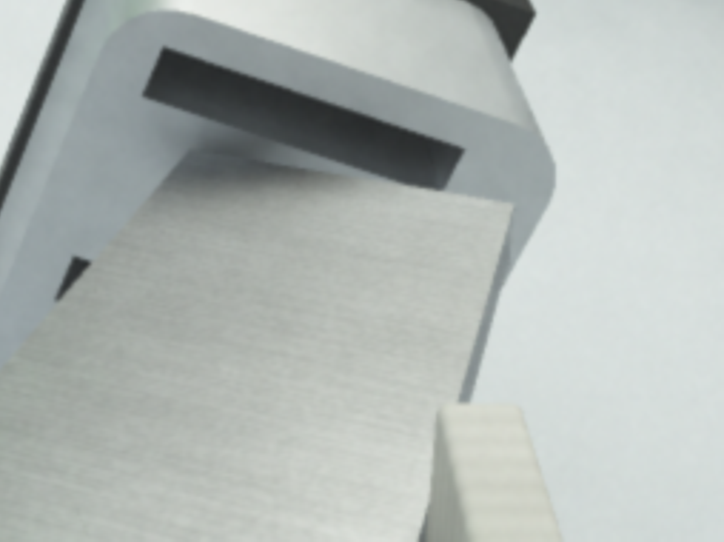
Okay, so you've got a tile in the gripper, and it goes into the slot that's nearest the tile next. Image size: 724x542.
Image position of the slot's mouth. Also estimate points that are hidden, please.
x=304, y=122
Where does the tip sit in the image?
x=345, y=201
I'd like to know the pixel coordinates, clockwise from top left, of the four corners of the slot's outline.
x=162, y=45, x=465, y=148, x=440, y=196, x=141, y=96
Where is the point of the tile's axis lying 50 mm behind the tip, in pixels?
x=211, y=443
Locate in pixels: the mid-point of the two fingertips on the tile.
x=153, y=536
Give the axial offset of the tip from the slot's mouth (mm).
6.9 mm
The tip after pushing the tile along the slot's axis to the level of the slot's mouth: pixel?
x=338, y=168
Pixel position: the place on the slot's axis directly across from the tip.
x=309, y=154
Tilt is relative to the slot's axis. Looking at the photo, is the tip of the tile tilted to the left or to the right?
To the right.
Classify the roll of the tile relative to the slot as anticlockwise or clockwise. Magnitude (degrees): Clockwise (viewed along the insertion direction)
anticlockwise, 21 deg
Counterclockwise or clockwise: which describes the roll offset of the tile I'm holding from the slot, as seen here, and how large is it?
Counterclockwise, 21°.
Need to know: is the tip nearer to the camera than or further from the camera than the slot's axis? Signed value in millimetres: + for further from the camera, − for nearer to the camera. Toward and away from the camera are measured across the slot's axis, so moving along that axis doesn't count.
+6.9
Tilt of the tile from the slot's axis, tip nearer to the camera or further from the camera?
further
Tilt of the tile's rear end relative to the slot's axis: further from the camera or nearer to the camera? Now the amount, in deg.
nearer, 13 deg
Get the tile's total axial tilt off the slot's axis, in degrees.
21 deg
